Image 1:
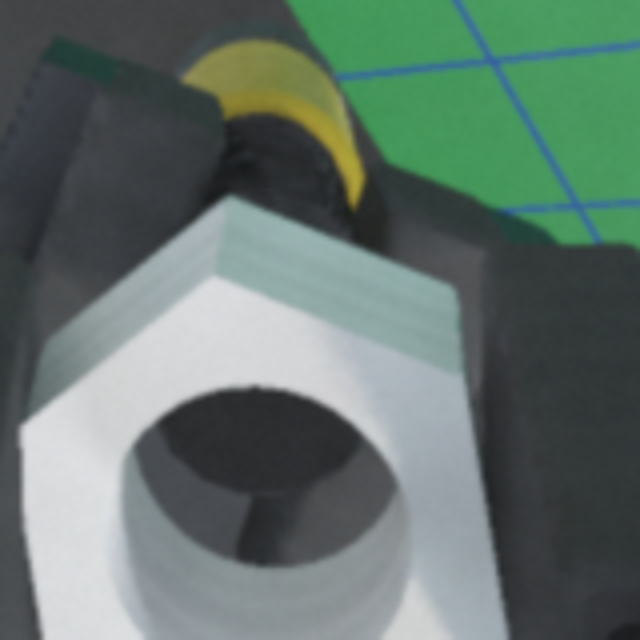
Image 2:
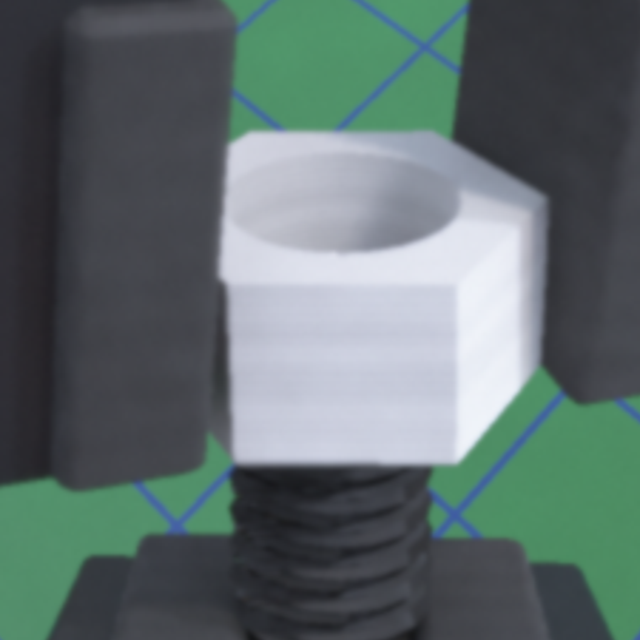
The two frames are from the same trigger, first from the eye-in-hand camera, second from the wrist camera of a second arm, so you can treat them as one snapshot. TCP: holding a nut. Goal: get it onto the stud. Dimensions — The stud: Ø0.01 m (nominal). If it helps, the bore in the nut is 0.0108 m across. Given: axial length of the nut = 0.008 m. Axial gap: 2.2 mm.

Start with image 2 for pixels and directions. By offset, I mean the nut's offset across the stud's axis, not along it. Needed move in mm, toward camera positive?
-1.4 mm

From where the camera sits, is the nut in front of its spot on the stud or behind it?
in front

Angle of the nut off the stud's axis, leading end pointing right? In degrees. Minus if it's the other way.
0.8

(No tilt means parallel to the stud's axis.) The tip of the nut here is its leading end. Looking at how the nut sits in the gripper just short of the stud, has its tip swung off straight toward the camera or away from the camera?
Its tip has swung 8.1° away from the camera.

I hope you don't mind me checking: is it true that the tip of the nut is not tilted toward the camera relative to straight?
Yes
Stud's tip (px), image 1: [265, 372]
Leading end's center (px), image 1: [269, 429]
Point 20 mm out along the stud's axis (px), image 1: [272, 564]
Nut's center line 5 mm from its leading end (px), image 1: [262, 491]
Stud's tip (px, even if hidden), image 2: [330, 398]
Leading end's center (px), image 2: [344, 366]
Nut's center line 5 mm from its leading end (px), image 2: [342, 269]
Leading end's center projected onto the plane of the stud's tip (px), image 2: [344, 411]
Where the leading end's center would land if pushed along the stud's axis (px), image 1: [268, 412]
